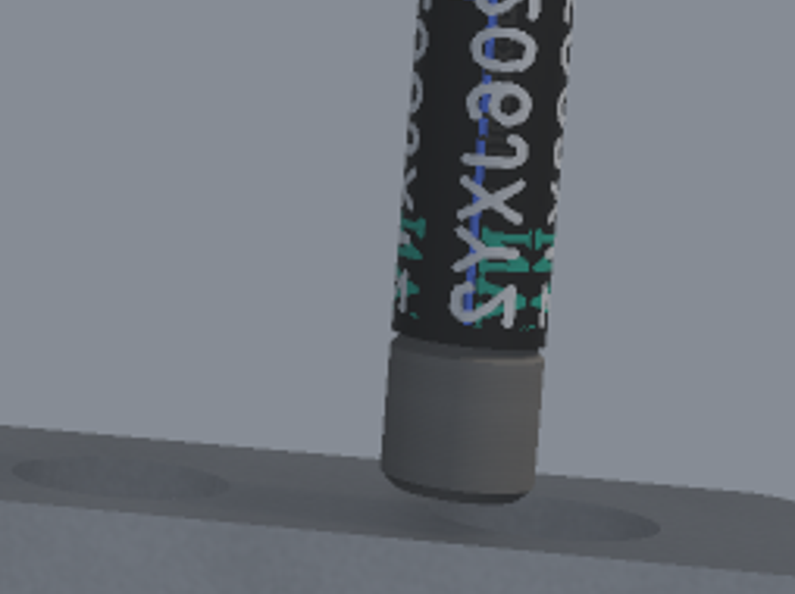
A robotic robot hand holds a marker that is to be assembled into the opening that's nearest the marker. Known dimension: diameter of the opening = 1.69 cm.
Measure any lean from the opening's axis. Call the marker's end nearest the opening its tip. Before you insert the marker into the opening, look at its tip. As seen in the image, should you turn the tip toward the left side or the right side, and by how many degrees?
The right side, 1.8 degrees
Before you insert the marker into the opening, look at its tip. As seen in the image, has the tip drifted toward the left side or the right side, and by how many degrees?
The left side, 1.8 degrees
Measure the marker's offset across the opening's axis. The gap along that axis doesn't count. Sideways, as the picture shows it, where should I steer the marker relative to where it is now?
Further right
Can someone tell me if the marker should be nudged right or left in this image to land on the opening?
It should be nudged right.
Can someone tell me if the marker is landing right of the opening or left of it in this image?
It's landing left of it.
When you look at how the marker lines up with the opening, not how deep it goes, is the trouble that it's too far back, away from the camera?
No
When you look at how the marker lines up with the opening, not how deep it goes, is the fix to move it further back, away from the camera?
Yes
